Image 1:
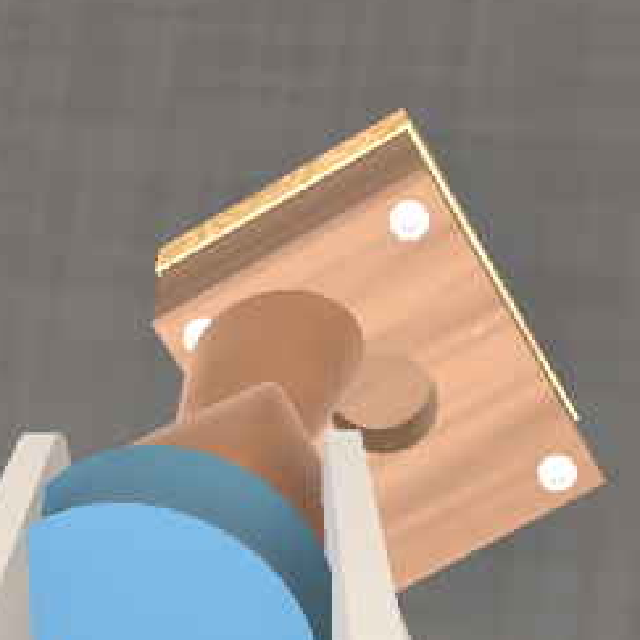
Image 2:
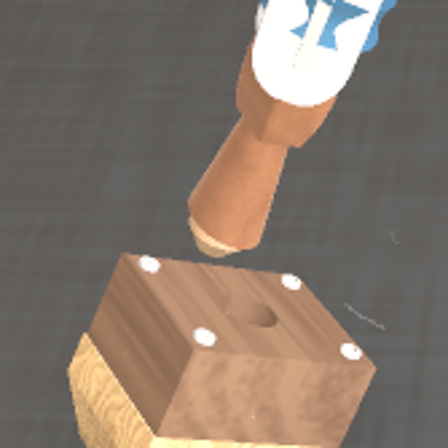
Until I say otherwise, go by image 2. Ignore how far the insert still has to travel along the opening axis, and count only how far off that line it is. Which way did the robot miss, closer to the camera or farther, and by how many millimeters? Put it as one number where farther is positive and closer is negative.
-16.6 mm
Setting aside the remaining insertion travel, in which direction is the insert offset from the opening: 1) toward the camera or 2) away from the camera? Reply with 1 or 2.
1
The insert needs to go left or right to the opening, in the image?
Right
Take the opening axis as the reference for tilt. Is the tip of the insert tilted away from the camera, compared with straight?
Yes
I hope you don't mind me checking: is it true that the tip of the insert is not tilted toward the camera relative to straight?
Yes
